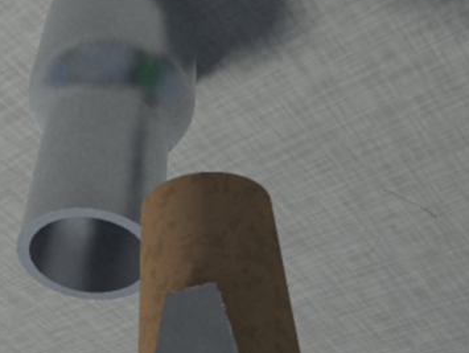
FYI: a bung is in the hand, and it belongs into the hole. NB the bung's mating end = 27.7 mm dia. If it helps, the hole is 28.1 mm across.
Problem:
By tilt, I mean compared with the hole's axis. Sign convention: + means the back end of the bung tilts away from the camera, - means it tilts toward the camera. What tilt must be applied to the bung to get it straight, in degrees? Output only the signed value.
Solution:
-9
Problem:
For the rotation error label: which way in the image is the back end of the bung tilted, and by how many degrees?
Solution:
Right, 5°
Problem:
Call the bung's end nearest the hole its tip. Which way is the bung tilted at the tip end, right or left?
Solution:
Left
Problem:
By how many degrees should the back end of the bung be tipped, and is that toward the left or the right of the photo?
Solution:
5°, toward the left.
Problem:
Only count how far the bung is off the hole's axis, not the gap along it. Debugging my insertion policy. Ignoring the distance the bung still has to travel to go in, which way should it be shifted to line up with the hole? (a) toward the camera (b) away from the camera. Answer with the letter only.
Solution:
b
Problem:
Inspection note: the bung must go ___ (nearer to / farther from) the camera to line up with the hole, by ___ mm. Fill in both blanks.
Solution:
Farther from, 26 mm
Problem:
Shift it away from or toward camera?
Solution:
Away
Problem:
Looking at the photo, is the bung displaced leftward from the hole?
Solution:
No
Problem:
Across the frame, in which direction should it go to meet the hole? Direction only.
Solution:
left
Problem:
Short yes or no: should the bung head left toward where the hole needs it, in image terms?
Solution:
Yes
